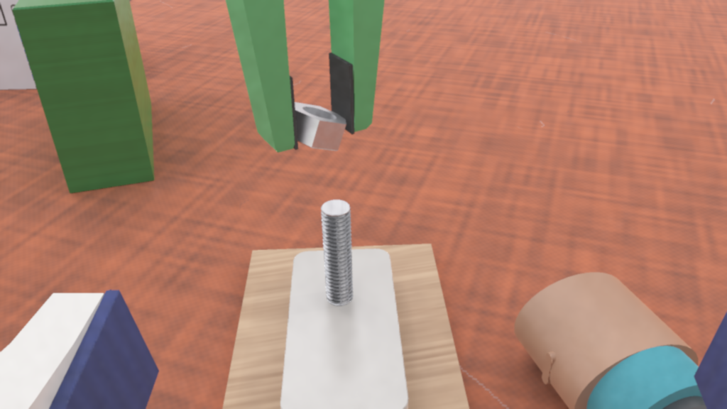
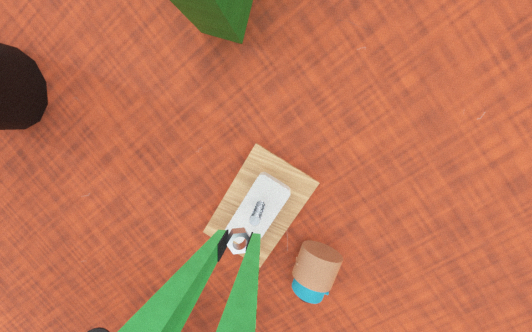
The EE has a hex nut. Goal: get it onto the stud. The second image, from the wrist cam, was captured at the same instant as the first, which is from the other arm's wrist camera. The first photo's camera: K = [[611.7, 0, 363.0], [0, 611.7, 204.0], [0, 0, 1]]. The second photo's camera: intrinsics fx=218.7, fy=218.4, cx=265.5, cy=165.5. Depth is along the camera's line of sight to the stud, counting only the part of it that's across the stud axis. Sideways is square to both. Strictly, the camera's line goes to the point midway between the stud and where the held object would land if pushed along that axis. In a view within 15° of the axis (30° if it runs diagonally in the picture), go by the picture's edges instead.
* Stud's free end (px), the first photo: x=335, y=206
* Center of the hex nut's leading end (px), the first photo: x=311, y=139
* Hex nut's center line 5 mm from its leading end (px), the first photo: x=317, y=120
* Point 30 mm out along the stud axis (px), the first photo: x=330, y=100
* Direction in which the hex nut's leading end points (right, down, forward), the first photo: [-0.30, 0.89, 0.33]
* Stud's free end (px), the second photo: x=254, y=221
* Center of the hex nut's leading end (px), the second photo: x=238, y=237
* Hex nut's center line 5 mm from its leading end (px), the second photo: x=239, y=241
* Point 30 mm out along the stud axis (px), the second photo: x=245, y=243
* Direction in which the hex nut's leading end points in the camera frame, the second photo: [-0.26, -0.19, 0.95]
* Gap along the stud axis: 22 mm
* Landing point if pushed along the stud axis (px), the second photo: x=245, y=221
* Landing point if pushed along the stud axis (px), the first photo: x=316, y=216

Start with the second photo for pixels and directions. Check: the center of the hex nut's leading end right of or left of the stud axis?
Left

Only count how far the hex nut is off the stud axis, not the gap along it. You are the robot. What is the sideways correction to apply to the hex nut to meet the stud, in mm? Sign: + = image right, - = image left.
+5 mm

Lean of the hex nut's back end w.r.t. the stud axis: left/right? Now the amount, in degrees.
20° right

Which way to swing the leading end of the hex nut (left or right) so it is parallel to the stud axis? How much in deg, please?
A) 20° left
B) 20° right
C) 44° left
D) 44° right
B

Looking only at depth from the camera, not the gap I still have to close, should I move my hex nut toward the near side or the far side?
Toward the near side.

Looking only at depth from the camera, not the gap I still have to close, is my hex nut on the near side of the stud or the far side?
It's on the far side.

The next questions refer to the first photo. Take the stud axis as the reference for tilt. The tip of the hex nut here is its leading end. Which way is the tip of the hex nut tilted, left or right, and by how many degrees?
Left, 19 degrees

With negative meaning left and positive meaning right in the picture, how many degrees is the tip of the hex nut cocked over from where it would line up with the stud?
-19°
